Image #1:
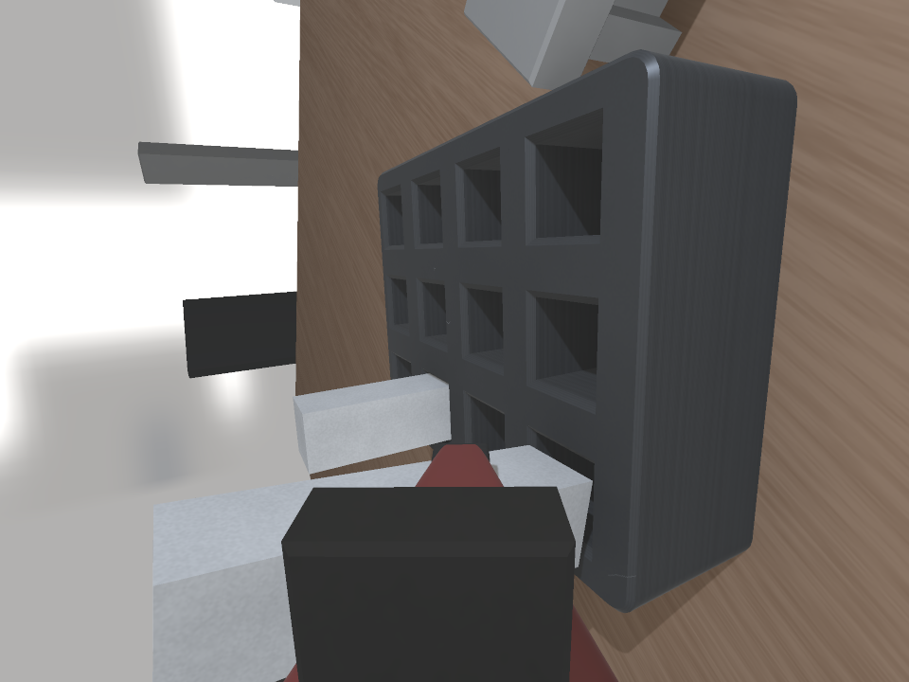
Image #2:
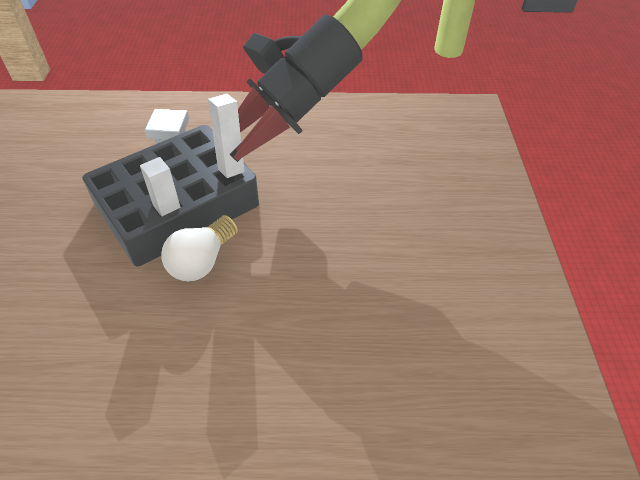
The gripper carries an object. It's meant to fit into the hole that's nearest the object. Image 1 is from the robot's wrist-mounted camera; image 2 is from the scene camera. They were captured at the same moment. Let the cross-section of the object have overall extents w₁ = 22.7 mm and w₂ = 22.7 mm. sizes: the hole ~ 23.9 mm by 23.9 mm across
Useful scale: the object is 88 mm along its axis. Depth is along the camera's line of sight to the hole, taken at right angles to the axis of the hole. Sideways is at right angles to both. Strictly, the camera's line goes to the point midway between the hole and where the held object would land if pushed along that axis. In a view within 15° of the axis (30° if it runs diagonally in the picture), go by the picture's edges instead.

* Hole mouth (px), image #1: (556, 488)
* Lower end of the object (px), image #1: (552, 502)
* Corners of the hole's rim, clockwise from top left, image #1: (530, 433), (588, 465), (586, 551), (531, 507)
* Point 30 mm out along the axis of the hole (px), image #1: (460, 520)
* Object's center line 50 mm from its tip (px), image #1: (375, 547)
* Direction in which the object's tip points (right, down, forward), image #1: [0.84, 0.00, 0.55]
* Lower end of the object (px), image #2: (231, 170)
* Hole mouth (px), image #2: (228, 175)
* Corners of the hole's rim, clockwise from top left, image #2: (214, 173), (232, 165), (242, 176), (224, 185)
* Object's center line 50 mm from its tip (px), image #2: (226, 132)
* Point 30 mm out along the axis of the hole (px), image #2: (225, 155)
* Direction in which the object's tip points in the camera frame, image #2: [0.00, 0.76, 0.65]
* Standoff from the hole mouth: 5.1 mm
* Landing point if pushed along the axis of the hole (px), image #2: (231, 173)
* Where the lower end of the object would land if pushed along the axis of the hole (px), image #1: (567, 496)
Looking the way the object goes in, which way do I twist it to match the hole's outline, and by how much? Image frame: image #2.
Counterclockwise, 2°
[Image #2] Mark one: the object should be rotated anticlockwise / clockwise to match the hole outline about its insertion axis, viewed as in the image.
anticlockwise
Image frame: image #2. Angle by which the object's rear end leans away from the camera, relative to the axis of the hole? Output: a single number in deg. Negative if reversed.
10
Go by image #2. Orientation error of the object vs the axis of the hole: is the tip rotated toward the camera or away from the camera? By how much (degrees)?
Toward, 10°
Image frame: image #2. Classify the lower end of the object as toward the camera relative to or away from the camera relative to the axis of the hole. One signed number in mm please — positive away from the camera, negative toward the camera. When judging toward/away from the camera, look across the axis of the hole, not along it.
1.5
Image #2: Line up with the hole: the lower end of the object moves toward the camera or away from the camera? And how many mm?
Toward, 1.5 mm
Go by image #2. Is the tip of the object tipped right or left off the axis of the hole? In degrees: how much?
Left, 1°
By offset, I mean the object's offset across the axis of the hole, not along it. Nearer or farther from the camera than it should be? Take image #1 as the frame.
nearer
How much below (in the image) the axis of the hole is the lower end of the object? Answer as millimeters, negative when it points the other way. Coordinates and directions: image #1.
2.9
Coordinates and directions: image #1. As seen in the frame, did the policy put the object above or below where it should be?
Below
